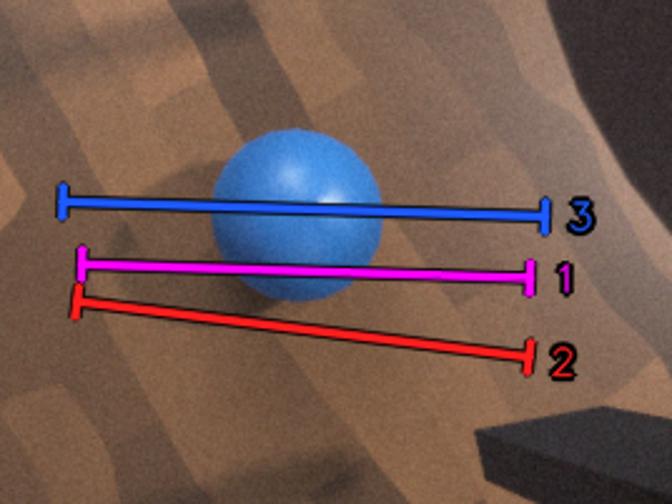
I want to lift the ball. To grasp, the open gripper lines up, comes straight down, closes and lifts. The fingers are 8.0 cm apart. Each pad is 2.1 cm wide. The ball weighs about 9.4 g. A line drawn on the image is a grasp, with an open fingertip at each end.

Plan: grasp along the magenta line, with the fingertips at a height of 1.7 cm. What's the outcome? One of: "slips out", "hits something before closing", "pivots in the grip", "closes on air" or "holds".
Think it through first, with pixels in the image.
Open fingertips: [82, 264] and [530, 278]
Way in: clear.
The fingers overlap it by 1.4 cm from their tips.
Width at the pads: 3.0 cm
Once gripped, the pads press on it about 10° from head-on.
Weight: about 9.4 g
Center of mass: [295, 214], 0.7 cm horizontally from the middle of where it's gripped
The pads can hold that.
Answer: holds
